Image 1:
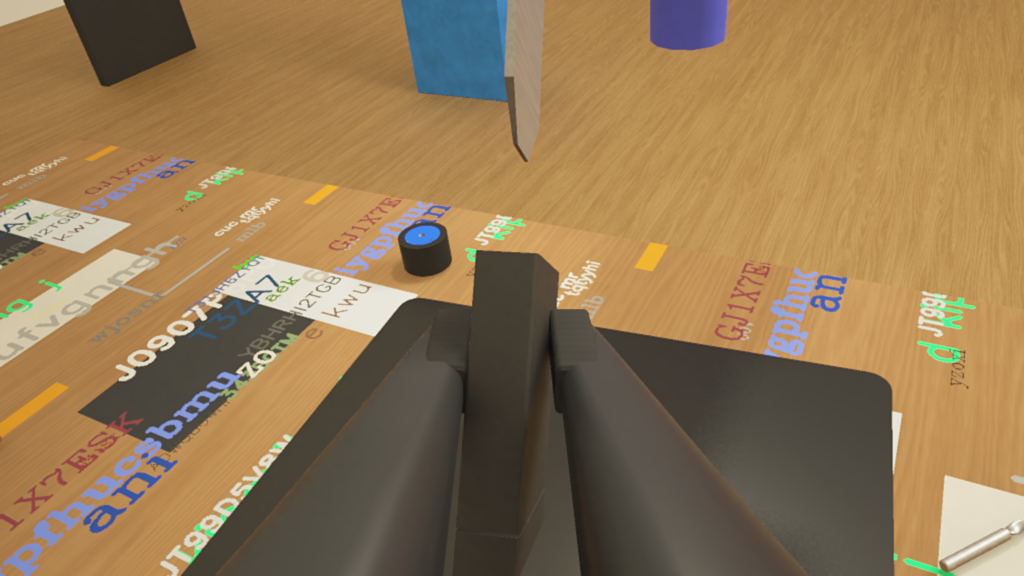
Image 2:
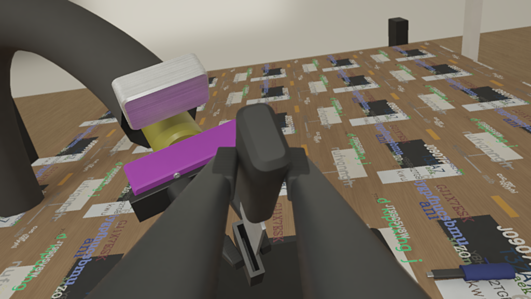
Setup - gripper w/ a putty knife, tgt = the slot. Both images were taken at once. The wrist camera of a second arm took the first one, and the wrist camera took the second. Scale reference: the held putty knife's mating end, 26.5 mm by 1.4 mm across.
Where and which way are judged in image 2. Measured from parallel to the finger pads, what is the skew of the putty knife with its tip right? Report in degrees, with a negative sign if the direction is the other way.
-4
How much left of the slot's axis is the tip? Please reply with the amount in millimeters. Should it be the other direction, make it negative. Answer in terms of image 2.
-0.1
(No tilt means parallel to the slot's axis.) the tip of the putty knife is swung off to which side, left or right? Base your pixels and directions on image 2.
left
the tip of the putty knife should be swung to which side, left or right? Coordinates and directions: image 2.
right
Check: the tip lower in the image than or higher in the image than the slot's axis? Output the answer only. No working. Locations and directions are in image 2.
higher
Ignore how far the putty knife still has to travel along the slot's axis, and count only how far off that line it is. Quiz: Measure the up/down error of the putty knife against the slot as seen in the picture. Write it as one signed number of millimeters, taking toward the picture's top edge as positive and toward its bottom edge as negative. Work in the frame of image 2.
+2.9 mm
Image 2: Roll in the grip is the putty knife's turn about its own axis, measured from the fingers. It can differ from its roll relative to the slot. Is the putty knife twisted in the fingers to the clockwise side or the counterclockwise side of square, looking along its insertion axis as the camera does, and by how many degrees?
the counterclockwise side, 20 degrees
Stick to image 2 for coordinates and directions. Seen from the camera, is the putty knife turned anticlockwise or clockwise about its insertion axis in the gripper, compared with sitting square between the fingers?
Anticlockwise
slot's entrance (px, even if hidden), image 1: (522, 262)
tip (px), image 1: (521, 153)
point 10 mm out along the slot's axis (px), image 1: (527, 202)
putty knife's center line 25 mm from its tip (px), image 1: (527, 5)
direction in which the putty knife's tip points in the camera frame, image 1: [-0.04, 1.00, -0.07]
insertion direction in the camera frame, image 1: [-0.07, 1.00, -0.05]
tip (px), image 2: (248, 235)
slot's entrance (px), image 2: (248, 247)
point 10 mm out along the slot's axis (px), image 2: (248, 243)
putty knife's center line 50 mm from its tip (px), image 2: (252, 208)
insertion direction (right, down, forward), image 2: [-0.04, 0.44, 0.90]
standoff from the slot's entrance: 17.6 mm
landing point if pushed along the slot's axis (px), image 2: (248, 242)
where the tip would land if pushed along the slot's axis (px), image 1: (514, 260)
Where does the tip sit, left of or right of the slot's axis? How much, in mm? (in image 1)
left, 1.5 mm
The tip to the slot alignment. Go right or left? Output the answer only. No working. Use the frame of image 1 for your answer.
right
